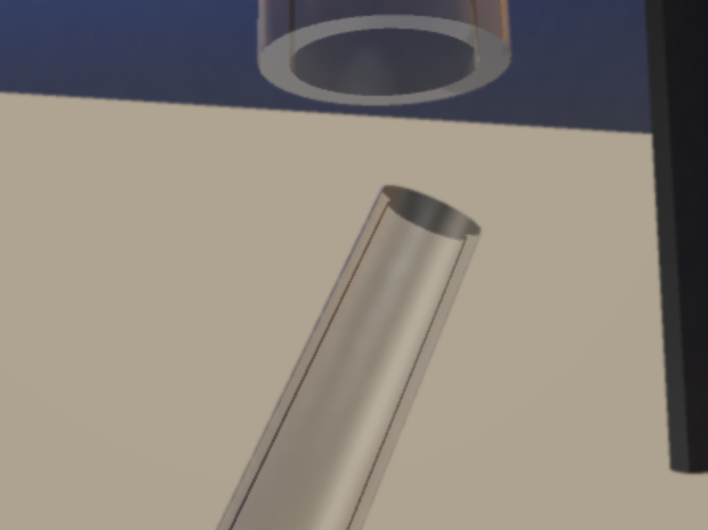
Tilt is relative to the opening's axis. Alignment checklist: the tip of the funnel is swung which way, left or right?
right
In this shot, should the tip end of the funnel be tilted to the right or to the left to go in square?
It should be tilted to the left.
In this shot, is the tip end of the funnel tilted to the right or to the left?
It's tilted to the right.
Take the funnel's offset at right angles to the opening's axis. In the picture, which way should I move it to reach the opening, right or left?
left
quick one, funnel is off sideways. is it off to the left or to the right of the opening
to the right
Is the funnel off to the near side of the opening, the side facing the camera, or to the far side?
far
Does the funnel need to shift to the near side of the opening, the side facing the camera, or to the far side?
near
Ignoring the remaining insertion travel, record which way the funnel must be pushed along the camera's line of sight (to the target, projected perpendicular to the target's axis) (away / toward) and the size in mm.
Toward, 11 mm
